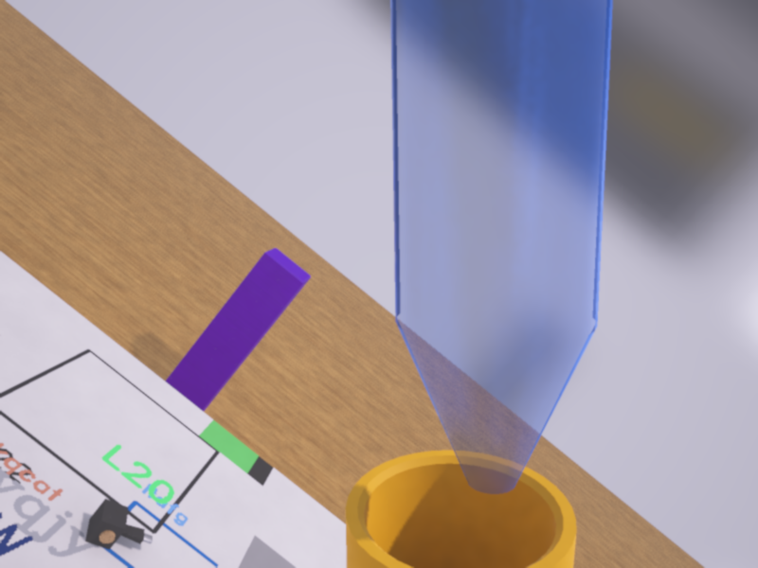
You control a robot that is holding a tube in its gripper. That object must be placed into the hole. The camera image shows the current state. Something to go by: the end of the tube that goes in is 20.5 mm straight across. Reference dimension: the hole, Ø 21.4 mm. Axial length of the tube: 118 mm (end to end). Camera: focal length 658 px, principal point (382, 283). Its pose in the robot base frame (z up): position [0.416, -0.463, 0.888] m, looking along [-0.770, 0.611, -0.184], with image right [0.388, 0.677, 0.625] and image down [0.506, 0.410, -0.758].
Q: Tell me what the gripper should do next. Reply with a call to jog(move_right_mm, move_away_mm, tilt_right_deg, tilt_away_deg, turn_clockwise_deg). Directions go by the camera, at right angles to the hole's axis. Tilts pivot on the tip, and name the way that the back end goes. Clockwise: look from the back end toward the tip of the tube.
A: jog(-3.5, 0.7, 2, -4, 0)
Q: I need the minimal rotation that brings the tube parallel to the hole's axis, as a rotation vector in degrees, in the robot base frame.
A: [1, 3, 2]
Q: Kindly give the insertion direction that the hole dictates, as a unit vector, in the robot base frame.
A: [0.29, 0.56, -0.78]
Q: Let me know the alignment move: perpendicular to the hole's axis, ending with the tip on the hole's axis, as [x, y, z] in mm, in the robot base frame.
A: [-2.4, -1.7, -2.0]
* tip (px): (491, 482)
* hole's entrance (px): (458, 507)
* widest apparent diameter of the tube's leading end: 47 px
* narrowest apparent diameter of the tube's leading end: 23 px
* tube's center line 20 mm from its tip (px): (494, 304)
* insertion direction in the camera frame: [0.00, 0.96, 0.26]
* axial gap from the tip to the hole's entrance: 4.0 mm
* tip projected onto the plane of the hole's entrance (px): (489, 514)
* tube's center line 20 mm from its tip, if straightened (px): (500, 307)
